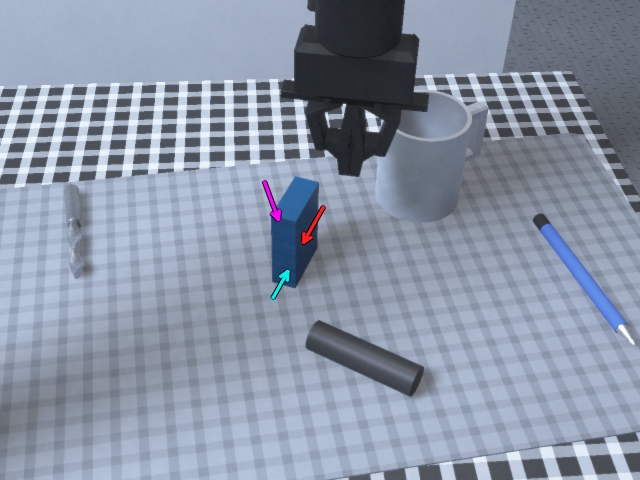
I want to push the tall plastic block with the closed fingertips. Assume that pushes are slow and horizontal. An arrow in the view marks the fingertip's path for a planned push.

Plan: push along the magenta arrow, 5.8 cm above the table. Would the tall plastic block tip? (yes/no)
yes
